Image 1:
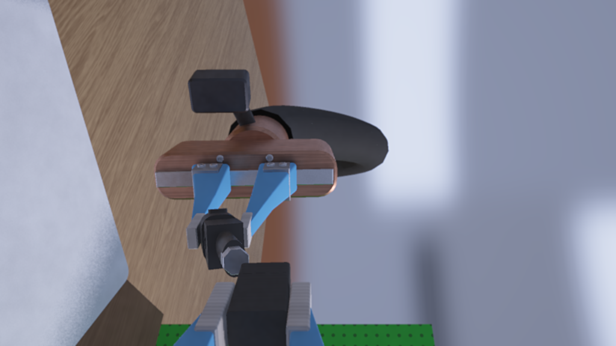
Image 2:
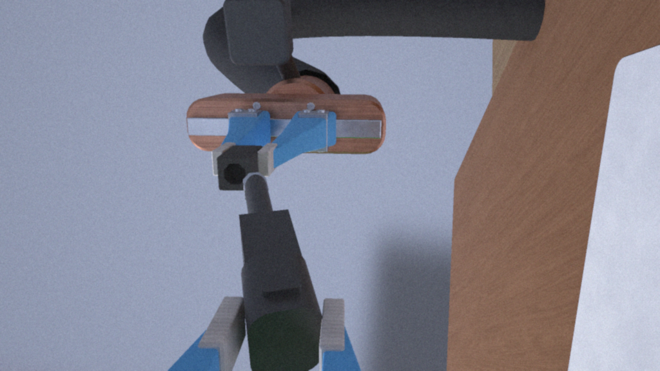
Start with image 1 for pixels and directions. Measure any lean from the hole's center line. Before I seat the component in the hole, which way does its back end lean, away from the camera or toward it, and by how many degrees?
Away from the camera, by 18 degrees.
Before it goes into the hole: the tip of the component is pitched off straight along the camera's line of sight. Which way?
Toward the lens
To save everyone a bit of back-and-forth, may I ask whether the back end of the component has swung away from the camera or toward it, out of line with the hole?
Away
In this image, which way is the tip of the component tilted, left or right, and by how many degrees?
Right, 11 degrees
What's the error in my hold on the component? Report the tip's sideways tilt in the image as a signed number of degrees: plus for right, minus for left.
11°
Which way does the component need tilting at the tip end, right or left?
Left
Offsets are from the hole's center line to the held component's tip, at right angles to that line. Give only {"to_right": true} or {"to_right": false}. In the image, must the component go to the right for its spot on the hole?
{"to_right": true}
